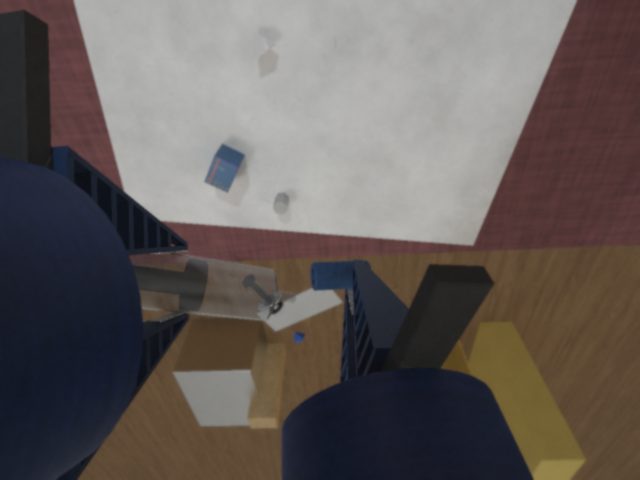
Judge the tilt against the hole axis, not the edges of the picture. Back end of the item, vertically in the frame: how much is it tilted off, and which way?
10°, up

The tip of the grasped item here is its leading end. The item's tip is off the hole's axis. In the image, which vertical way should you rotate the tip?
Up

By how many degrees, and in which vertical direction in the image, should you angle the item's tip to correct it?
10° up

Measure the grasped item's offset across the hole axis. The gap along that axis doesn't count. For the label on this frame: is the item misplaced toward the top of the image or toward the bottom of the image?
Bottom

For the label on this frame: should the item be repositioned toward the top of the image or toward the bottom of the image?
Top

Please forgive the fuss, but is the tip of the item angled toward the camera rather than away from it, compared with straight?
No

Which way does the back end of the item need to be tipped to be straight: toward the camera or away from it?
The back end needs to be tipped away from the camera.

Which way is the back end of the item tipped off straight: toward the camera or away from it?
The back end is tipped toward the camera.
